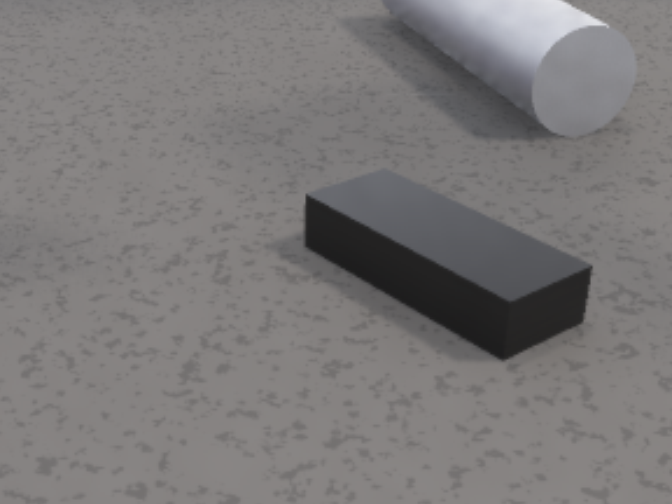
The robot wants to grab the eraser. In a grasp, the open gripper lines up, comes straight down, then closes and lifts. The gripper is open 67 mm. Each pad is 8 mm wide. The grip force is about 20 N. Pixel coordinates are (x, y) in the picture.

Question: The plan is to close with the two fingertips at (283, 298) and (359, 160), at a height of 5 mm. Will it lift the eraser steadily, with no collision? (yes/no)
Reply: no
